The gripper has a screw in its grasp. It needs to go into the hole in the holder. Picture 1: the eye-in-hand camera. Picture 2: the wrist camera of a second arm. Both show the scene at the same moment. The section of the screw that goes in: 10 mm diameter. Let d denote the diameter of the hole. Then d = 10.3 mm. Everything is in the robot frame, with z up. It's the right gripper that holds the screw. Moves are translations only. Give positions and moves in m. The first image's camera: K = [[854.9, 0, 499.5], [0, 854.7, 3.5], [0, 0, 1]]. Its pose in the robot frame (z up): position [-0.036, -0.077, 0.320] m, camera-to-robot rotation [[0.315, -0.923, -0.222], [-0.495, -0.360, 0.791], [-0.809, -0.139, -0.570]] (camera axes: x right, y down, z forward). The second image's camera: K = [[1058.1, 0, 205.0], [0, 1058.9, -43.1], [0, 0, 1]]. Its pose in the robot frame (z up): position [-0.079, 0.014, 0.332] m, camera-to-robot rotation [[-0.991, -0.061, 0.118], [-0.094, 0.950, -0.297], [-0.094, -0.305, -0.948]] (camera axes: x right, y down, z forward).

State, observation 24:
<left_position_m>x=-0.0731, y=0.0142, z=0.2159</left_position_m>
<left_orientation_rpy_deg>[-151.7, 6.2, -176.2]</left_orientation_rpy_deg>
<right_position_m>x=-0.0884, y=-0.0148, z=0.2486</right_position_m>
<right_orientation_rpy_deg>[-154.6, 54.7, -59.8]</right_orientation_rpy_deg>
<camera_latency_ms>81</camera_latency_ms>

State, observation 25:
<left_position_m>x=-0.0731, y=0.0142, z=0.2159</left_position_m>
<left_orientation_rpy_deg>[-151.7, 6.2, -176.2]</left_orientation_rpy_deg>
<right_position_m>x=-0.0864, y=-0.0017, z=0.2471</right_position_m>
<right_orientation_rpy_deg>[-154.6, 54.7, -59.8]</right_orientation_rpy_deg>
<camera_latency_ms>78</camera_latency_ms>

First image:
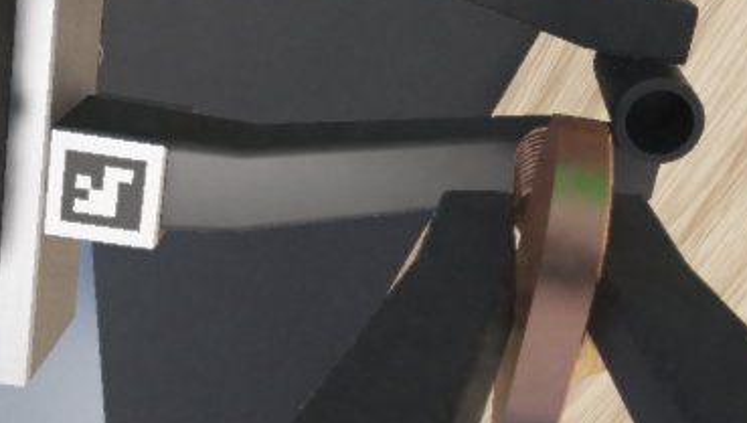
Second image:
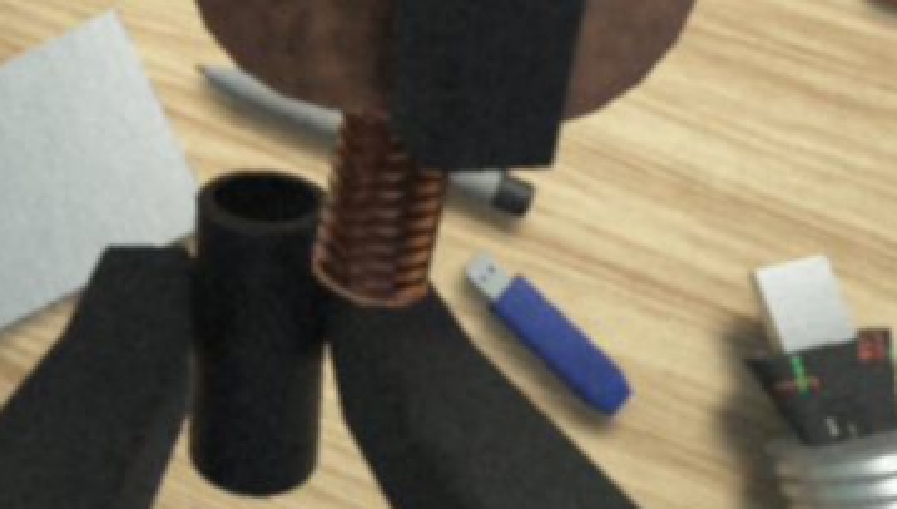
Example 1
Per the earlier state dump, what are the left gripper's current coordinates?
x=-0.0731, y=0.0142, z=0.2159
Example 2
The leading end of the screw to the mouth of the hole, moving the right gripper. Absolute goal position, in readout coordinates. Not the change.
x=-0.0766, y=-0.0085, z=0.2347
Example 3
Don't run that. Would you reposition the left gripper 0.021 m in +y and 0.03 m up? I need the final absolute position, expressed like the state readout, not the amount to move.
x=-0.0731, y=0.0352, z=0.2459
